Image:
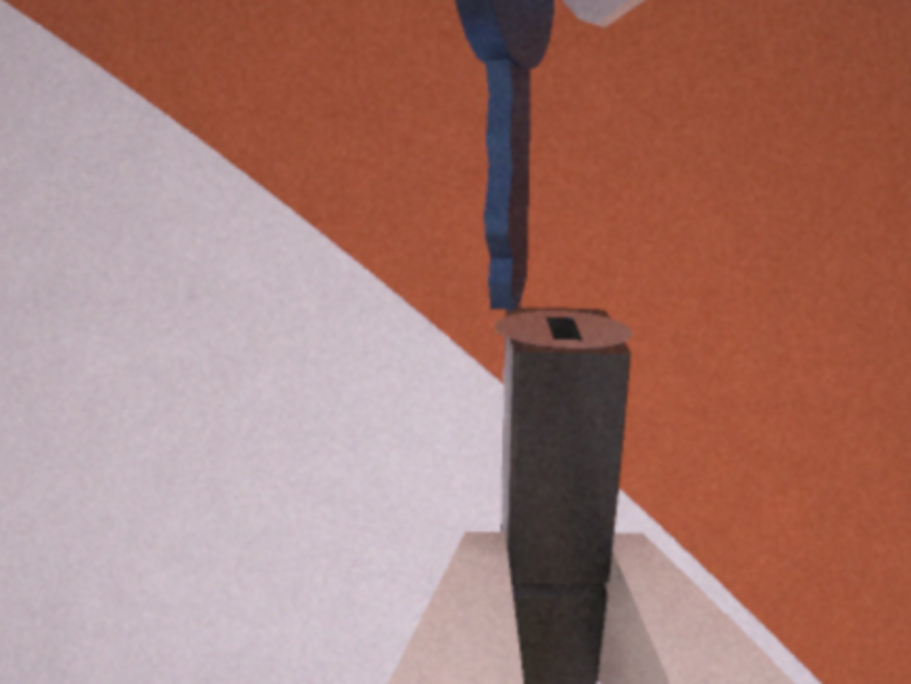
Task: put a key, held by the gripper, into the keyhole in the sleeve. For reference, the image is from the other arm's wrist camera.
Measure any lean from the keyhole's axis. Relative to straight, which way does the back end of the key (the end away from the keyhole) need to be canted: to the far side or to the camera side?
Camera side
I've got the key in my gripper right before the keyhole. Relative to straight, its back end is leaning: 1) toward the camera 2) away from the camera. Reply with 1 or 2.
2
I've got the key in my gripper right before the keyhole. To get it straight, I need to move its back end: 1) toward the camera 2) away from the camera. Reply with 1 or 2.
1
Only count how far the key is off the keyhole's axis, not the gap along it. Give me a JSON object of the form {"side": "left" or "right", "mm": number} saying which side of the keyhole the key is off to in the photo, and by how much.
{"side": "left", "mm": 6.1}
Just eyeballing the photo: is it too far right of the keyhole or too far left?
It's too far left.
